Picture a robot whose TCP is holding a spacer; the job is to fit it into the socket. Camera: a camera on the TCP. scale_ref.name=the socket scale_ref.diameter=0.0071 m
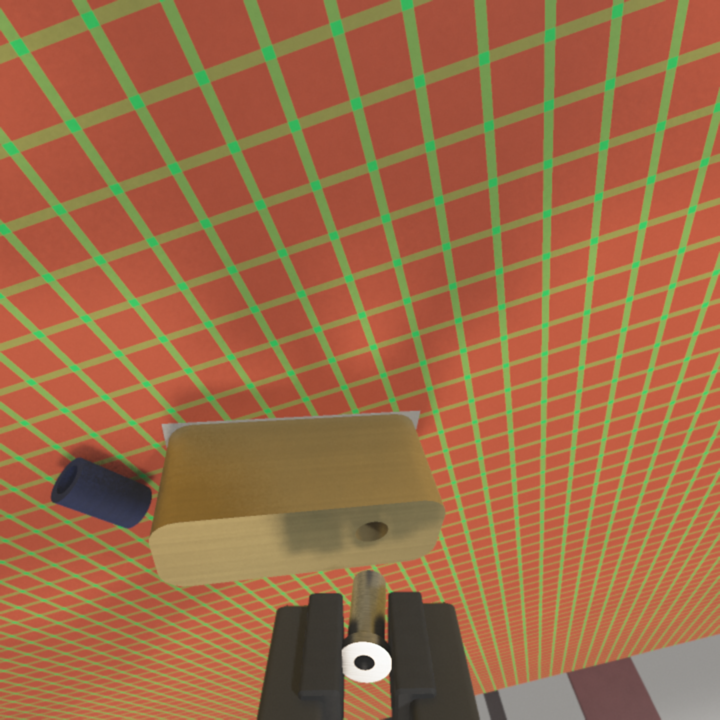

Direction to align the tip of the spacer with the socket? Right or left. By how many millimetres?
2.6 mm right
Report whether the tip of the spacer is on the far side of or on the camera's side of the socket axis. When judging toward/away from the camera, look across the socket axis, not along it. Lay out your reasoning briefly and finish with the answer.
Tip at [369, 583], socket at [371, 531]
Gap along the axis ≈ 7.6 mm
Pushed straight in, it lands at [363, 549]
Its miss has a component of 15.7 px away from the camera
Scale that way ≈ 2.58 px/mm
Offset = 15.7 / 2.58 = 6.1 mm
=> Far side
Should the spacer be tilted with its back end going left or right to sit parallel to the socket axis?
Right
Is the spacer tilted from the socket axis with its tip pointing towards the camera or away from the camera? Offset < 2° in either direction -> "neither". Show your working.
If it were straight, the spacer would be seen about 63° from end-on
It's seen about 44° from end-on
Its back end leans 63 - 44 = 19° towards the camera, so its tip points away from the camera
=> Away
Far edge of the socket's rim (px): [373, 540]
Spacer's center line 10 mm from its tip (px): [366, 625]
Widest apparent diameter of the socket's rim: 33 px
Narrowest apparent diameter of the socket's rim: 19 px
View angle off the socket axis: 58°
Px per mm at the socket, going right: 4.8
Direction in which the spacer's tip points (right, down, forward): [0.07, -0.33, 0.94]
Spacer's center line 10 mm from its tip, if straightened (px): [379, 634]
